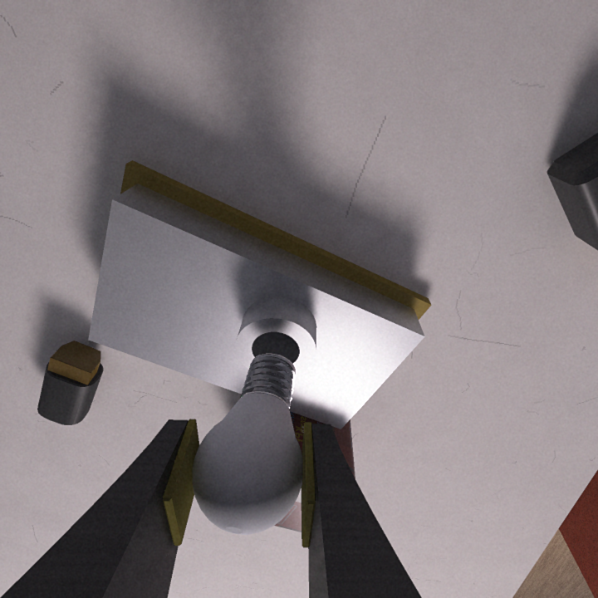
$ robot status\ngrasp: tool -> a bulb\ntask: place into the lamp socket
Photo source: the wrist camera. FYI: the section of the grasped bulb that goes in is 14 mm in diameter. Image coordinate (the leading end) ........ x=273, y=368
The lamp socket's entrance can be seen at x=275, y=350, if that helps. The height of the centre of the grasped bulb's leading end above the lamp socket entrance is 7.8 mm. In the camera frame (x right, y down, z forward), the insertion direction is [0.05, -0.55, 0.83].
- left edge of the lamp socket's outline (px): x=251, y=347
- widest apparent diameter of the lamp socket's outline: 48 px
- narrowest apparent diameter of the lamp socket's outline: 36 px
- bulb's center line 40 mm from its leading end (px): x=236, y=518
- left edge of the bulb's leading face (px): x=251, y=363
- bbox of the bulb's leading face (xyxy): [251, 352, 296, 382]
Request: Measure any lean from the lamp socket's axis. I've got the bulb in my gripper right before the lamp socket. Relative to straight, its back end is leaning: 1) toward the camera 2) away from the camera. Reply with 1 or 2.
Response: 2
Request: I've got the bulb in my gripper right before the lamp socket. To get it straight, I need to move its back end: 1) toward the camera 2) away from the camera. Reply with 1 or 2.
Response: 1
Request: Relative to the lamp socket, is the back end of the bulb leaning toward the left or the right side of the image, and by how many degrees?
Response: Toward the left side, 4 degrees
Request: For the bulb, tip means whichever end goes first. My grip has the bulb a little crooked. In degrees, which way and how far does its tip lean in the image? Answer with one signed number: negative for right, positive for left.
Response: -4°
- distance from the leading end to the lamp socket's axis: 0 mm
